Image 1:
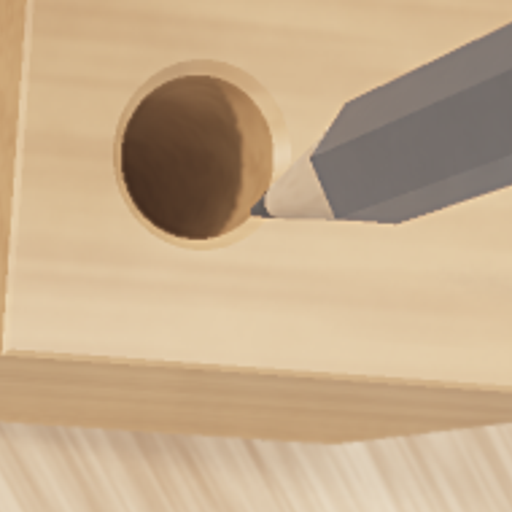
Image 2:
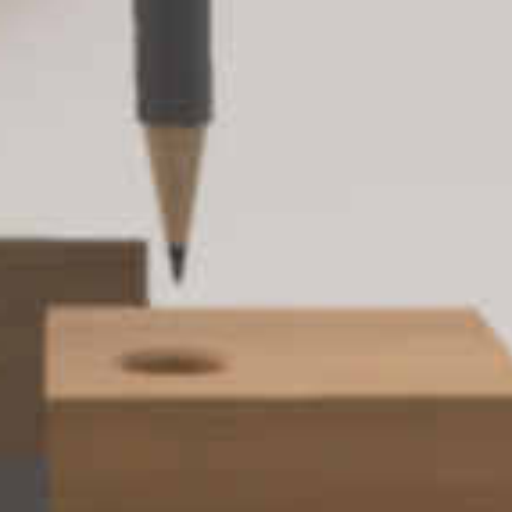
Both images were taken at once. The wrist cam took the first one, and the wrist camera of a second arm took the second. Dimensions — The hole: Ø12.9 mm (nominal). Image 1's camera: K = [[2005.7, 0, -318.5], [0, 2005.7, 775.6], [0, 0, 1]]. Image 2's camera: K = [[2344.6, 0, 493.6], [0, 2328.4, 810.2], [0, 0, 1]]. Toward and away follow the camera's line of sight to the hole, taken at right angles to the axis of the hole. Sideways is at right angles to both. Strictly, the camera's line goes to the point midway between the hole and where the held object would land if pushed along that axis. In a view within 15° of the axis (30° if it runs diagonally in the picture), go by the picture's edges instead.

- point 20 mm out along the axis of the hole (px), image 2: (171, 192)
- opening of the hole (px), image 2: (174, 361)
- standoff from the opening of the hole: 10.6 mm

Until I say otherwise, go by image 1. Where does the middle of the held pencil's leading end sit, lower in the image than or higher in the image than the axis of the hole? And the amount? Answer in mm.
lower, 5.5 mm
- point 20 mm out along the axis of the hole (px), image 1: (315, 98)
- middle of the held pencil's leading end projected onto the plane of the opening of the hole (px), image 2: (179, 373)
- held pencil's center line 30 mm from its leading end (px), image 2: (172, 12)
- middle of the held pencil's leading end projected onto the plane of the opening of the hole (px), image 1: (199, 234)
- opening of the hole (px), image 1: (202, 155)
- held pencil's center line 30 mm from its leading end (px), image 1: (465, 125)
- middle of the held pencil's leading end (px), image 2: (177, 283)
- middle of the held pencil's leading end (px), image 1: (255, 211)
